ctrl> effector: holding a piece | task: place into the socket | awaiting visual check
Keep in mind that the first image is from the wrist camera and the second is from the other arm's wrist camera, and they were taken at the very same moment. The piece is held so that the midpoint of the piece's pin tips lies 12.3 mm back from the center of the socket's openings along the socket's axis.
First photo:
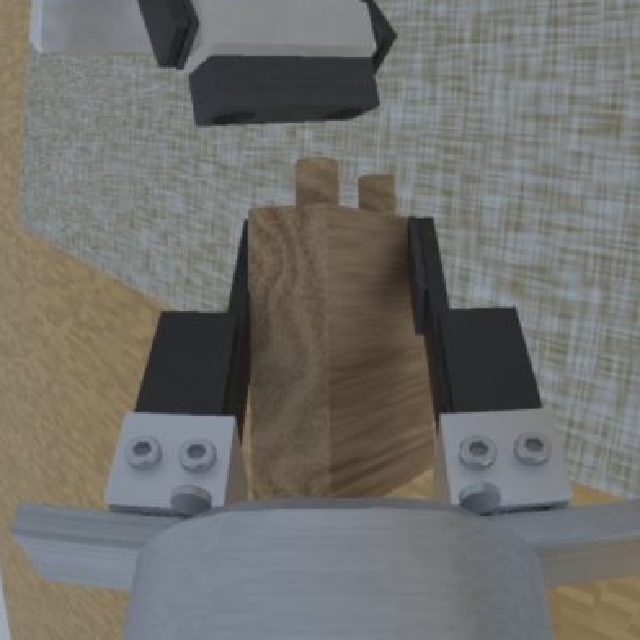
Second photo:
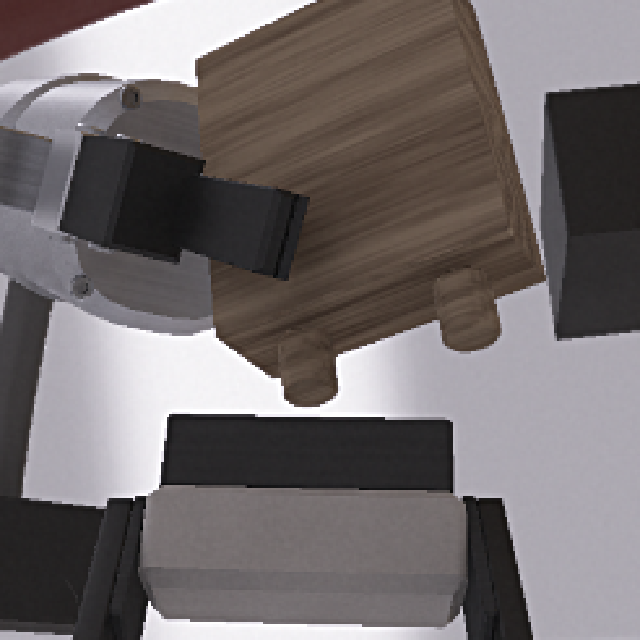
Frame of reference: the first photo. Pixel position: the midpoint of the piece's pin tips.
(348, 168)

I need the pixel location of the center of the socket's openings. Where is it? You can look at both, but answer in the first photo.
(291, 115)

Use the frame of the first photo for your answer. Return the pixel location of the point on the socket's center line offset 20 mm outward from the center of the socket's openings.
(307, 210)

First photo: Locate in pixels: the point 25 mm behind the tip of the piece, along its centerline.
(350, 287)

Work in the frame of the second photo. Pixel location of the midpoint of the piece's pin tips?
(390, 368)

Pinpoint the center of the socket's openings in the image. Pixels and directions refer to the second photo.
(310, 437)

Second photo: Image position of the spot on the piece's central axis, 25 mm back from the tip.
(367, 227)

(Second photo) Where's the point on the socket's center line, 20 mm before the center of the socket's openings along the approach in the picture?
(315, 319)

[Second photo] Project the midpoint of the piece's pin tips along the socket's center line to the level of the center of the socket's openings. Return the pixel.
(389, 443)

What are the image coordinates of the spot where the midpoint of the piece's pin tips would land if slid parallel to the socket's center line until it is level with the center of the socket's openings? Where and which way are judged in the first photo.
(338, 112)

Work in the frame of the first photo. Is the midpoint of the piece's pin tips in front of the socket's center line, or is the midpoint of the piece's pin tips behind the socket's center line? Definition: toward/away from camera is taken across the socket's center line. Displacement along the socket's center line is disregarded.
behind

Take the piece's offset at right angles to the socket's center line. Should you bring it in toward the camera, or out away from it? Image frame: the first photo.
In toward the camera

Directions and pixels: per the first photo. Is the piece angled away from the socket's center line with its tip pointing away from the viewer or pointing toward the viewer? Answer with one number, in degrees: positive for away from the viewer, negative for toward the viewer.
1

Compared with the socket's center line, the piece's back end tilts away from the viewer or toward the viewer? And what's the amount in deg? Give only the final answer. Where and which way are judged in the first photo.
1° toward

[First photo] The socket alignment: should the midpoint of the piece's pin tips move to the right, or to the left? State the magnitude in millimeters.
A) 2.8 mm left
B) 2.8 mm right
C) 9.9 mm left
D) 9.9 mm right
C

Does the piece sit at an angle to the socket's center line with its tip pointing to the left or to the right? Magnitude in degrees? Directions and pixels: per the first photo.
10° right

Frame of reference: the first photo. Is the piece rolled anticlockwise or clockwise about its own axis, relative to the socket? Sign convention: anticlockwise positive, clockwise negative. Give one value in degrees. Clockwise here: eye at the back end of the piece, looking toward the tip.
-27

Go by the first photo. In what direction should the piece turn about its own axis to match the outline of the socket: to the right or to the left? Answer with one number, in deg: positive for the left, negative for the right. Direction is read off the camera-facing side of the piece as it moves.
27

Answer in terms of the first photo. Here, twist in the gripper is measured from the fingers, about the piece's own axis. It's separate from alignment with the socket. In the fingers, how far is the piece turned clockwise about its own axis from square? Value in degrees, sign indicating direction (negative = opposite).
-29

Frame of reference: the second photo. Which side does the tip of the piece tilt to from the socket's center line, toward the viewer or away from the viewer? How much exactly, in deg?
5° away

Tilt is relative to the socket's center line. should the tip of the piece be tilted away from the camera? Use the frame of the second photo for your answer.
no
